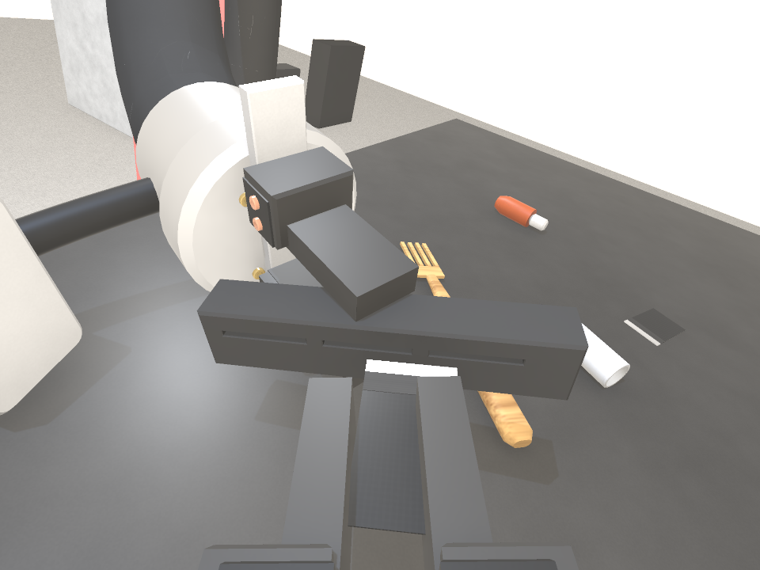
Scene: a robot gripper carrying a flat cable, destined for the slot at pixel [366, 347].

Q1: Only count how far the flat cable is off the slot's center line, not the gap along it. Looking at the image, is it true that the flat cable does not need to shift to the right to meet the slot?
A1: Yes
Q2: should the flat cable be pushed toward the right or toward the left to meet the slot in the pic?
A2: toward the left
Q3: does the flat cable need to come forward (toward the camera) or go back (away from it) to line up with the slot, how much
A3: back, 2.0 mm
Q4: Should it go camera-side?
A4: No.
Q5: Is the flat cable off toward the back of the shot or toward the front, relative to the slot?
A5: Toward the front
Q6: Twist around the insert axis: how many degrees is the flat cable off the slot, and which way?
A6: 3°, clockwise
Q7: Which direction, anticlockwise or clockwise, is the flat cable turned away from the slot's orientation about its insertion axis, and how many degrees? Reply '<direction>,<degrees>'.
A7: clockwise,3
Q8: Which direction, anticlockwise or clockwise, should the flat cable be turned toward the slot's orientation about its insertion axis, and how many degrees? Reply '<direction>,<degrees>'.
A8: anticlockwise,3
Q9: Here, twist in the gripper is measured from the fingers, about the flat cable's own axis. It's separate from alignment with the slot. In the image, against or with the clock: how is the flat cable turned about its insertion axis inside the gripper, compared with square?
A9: with the clock
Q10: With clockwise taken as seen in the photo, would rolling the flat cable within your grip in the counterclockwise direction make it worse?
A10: No
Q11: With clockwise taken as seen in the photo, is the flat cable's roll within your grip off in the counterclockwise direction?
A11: No
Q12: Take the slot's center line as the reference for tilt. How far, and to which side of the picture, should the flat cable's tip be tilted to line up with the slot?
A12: 3° to the right
